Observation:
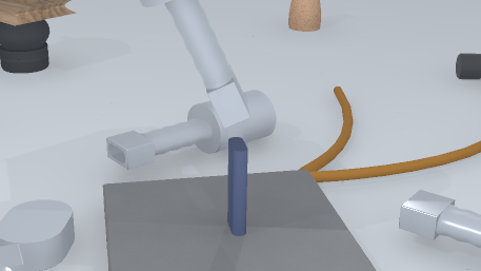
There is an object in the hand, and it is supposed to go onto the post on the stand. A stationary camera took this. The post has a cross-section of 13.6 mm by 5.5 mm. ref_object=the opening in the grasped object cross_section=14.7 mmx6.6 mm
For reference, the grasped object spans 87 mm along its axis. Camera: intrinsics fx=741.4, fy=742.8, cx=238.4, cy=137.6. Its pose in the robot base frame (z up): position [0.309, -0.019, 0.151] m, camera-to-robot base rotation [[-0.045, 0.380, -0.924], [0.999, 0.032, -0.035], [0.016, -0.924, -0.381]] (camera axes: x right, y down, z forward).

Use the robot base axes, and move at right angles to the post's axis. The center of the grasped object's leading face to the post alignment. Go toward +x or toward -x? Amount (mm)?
+x, 1.1 mm
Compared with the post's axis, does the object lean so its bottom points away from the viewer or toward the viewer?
Away
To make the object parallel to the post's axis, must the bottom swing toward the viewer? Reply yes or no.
Yes
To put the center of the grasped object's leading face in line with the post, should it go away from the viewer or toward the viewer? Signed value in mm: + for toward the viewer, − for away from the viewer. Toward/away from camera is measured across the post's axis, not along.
1.2
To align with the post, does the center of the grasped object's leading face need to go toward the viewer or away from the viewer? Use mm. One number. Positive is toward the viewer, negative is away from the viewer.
1.2
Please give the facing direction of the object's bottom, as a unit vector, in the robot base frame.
[-0.09, 0.41, -0.91]
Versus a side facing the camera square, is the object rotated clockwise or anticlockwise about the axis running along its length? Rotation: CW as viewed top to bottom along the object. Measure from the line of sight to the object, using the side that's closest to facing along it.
Clockwise
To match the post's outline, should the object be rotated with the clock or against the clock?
against
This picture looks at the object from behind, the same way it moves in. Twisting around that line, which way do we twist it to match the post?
Counterclockwise.
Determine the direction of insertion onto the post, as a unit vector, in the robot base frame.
[0.00, 0.00, -1.00]
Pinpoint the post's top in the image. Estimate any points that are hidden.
x=238, y=144
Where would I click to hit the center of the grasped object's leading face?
x=235, y=113
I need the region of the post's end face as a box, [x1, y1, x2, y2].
[228, 137, 247, 151]
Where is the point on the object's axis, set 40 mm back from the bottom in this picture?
x=188, y=15
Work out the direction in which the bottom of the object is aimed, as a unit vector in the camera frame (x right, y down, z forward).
[0.40, 0.82, 0.41]
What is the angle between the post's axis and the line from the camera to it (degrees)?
67 degrees
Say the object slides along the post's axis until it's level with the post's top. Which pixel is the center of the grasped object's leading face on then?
x=235, y=142
